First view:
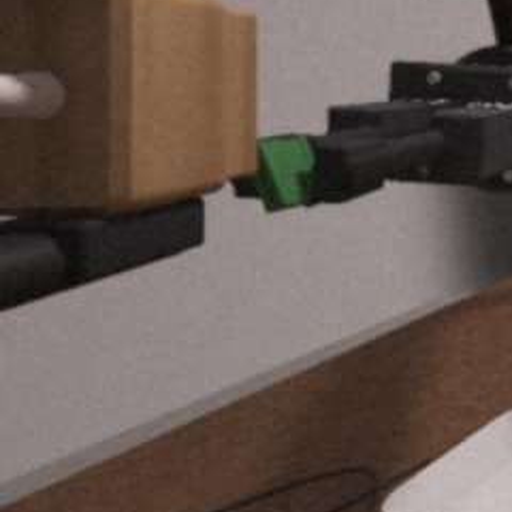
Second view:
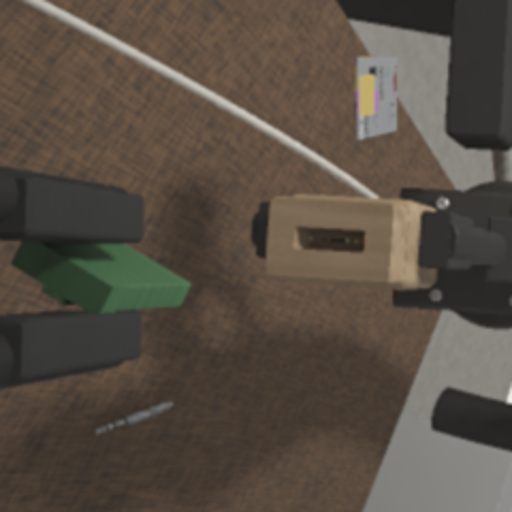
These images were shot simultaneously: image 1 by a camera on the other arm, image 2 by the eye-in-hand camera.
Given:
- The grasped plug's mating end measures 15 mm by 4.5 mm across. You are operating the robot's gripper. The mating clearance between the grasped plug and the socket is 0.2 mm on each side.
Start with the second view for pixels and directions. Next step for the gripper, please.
Swing the grasped plug's rear end 3° towards the camera, pivoting on its leading end. Turn it 24° counterclockwise, as seen from its rear end. Shift the grasped plug 8 mm up in the image and 18 mm towards the camera. Then slide it straight in.

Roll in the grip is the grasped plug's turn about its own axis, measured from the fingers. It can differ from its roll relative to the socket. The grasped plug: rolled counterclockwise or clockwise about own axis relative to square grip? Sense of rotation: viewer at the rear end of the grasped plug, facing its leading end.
Clockwise
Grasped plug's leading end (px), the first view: [262, 177]
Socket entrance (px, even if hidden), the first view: [208, 94]
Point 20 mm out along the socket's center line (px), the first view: [293, 94]
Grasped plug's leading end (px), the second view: [151, 274]
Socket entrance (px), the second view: [329, 239]
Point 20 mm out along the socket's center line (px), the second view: [266, 232]
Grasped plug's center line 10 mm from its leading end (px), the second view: [90, 275]
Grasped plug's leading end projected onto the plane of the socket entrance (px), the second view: [245, 273]
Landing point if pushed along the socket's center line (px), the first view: [158, 199]

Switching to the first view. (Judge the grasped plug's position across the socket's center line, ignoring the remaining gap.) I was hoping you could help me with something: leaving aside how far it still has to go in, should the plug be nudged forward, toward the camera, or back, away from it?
forward

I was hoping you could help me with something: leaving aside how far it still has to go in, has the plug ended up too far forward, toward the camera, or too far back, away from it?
back
